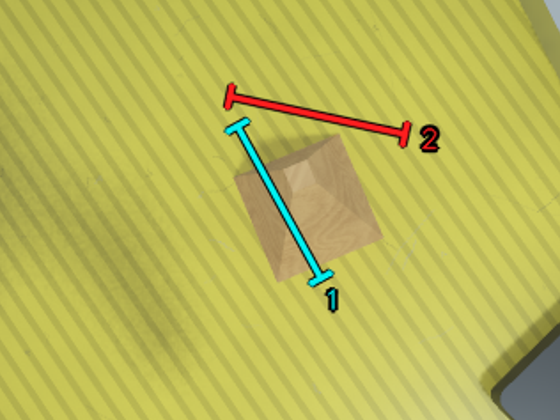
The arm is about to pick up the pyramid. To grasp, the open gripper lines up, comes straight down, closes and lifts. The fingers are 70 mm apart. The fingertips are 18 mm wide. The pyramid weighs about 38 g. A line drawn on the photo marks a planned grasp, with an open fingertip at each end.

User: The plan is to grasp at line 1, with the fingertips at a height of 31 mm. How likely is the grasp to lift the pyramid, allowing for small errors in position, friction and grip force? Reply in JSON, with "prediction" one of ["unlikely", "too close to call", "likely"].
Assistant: {"prediction": "likely"}
